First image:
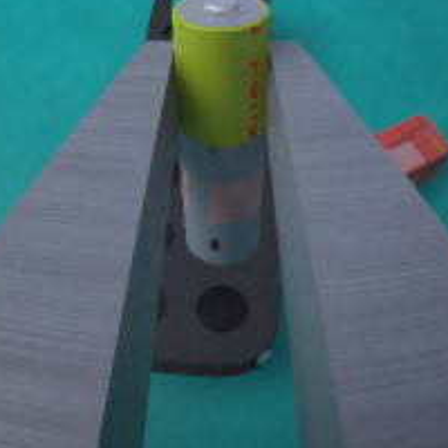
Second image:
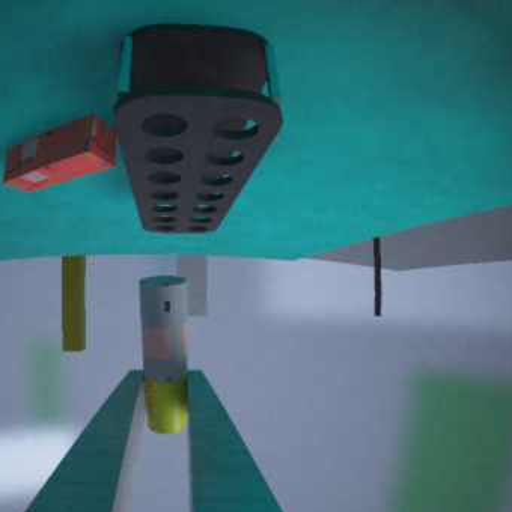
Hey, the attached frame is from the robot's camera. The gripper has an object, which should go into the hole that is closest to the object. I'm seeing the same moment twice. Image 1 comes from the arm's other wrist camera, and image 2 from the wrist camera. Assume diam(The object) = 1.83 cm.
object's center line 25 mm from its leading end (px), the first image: (222, 168)
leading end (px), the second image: (163, 279)

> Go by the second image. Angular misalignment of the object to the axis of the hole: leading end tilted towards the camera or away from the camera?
towards

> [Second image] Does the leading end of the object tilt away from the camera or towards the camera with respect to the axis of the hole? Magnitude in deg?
17.5° towards

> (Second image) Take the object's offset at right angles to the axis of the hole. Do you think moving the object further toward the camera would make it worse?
No

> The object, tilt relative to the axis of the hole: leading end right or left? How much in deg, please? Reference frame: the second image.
1.2° left
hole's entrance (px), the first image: (222, 308)
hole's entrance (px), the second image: (164, 126)
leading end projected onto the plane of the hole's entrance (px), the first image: (222, 301)
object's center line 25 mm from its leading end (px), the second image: (164, 341)
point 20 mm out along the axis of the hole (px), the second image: (163, 167)
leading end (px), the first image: (222, 238)
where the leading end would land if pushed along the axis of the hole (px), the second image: (164, 129)
